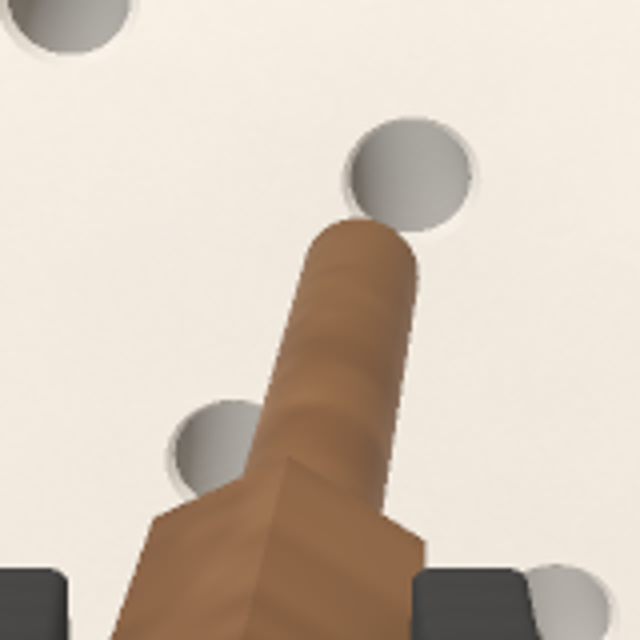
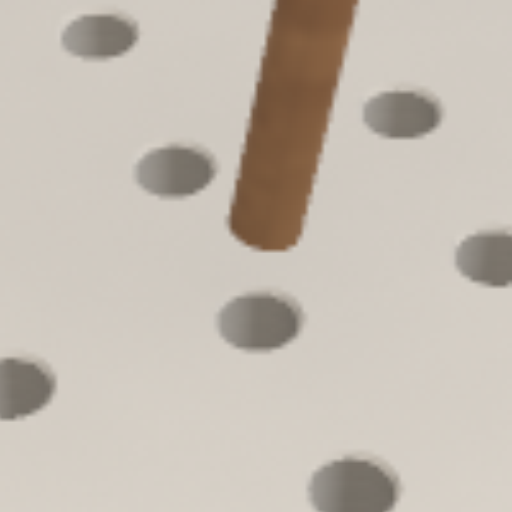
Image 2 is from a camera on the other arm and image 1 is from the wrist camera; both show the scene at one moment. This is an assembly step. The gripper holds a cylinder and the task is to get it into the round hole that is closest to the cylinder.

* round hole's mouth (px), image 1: [411, 181]
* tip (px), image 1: [361, 272]
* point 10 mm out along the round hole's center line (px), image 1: [423, 248]
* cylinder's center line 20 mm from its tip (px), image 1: [330, 412]
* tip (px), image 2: [264, 227]
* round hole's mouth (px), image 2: [257, 317]
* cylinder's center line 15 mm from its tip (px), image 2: [291, 111]
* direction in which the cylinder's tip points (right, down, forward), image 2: [-0.16, 0.61, 0.78]
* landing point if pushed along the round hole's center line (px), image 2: [262, 287]
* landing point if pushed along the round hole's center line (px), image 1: [354, 214]

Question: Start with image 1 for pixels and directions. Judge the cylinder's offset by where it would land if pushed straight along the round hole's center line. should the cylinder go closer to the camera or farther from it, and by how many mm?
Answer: closer to the camera, 2.0 mm

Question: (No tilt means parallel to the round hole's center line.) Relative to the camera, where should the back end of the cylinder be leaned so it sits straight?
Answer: Away from the camera

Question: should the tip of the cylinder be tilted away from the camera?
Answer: no
